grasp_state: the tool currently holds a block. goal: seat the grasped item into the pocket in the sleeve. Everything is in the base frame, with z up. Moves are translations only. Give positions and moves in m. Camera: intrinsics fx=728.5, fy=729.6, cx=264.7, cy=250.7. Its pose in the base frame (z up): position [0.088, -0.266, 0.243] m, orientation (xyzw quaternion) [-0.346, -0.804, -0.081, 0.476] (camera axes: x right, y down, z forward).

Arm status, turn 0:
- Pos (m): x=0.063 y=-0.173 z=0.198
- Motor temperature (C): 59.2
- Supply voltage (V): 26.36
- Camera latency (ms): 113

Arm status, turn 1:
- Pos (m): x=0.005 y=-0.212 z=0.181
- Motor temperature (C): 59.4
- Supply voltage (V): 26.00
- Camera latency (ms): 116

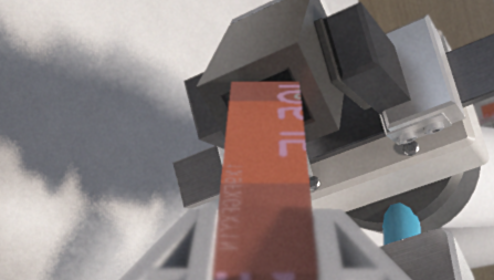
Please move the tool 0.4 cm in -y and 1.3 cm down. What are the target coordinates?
x=0.005 y=-0.216 z=0.168
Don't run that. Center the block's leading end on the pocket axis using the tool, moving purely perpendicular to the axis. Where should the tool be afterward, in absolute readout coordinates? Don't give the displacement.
x=0.005 y=-0.210 z=0.180
